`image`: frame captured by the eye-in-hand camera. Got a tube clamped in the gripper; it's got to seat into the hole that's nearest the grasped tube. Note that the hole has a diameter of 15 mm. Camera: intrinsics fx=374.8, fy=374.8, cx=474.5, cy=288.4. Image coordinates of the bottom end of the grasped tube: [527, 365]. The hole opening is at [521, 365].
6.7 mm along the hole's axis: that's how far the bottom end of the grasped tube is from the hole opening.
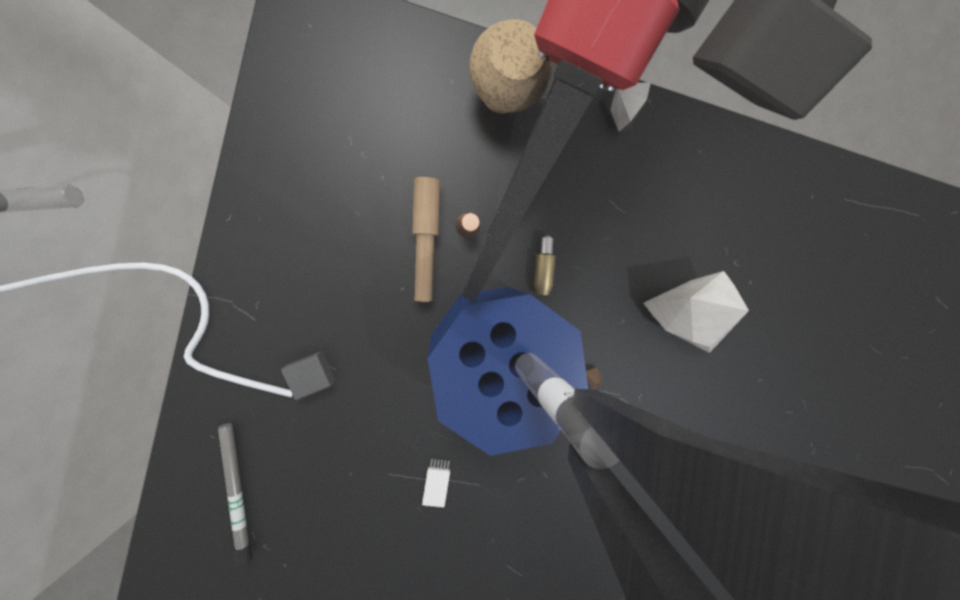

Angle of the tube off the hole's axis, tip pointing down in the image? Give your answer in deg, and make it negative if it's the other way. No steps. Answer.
+0.4

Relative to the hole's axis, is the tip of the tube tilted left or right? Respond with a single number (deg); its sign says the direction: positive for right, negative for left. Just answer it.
-0.9

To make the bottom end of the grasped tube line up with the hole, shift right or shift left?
left

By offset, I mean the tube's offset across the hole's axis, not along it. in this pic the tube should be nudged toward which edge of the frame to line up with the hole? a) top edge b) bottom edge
b
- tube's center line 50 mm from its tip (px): [557, 397]
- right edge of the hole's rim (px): [534, 364]
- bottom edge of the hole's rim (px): [521, 377]
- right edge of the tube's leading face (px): [539, 365]
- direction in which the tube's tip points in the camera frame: [-0.11, -0.06, 0.99]
